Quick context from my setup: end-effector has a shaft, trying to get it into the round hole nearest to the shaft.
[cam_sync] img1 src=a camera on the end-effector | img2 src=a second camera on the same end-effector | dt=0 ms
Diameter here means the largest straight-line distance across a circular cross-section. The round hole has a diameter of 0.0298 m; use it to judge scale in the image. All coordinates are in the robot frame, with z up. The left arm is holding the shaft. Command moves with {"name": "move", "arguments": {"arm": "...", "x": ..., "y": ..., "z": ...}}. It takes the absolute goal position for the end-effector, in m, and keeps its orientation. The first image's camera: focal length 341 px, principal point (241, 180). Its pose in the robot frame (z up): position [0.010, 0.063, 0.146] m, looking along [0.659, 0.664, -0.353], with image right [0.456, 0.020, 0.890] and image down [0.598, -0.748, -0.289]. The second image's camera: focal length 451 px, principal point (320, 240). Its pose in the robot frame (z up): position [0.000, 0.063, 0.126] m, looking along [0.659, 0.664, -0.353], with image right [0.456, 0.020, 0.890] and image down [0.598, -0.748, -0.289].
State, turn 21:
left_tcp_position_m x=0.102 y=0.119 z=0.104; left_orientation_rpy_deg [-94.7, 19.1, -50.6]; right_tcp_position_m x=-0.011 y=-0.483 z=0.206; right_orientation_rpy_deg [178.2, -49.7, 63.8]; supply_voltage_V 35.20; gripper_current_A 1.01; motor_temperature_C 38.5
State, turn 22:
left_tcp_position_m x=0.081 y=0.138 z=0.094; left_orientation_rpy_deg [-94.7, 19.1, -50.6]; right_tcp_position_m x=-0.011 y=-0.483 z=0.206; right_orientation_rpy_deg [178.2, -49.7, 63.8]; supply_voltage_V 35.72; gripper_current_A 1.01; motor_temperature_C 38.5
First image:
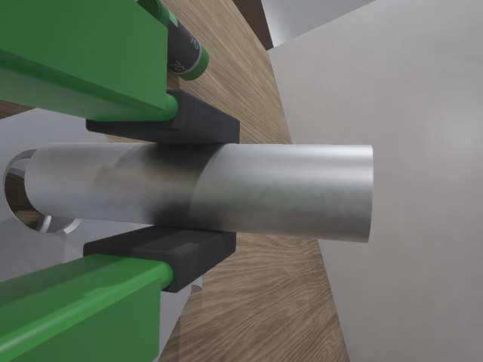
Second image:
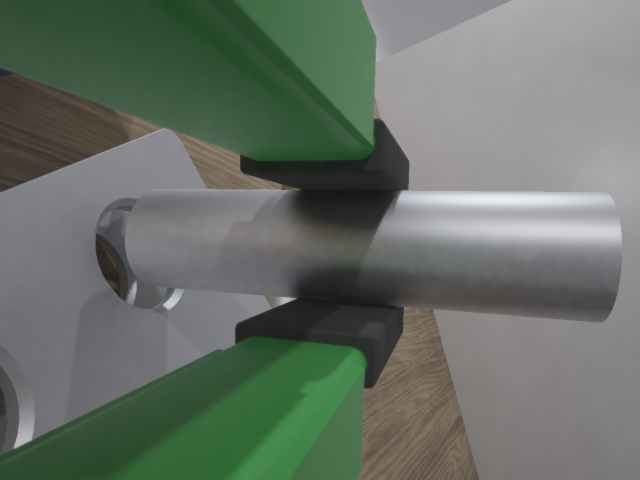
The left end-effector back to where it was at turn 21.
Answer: {"name": "move", "arguments": {"arm": "left", "x": 0.102, "y": 0.119, "z": 0.104}}
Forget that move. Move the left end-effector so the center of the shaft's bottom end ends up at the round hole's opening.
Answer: {"name": "move", "arguments": {"arm": "left", "x": 0.084, "y": 0.137, "z": 0.087}}
